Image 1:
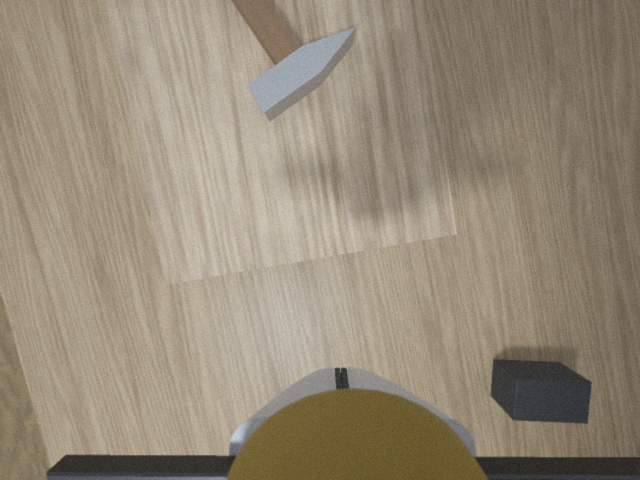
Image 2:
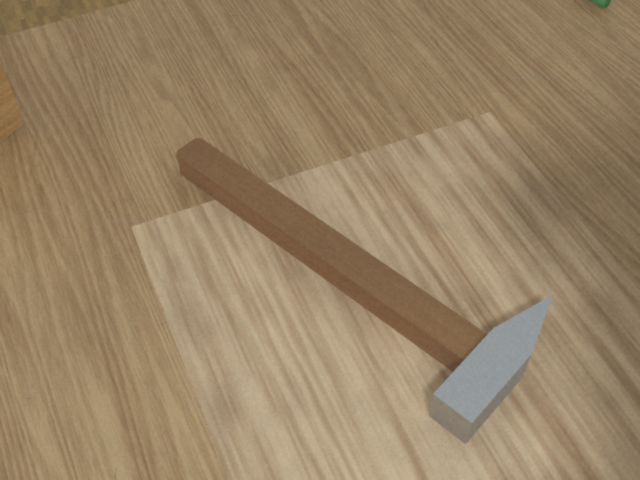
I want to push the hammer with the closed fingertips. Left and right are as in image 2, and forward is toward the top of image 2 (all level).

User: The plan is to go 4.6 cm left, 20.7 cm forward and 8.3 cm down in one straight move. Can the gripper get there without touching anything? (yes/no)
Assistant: yes
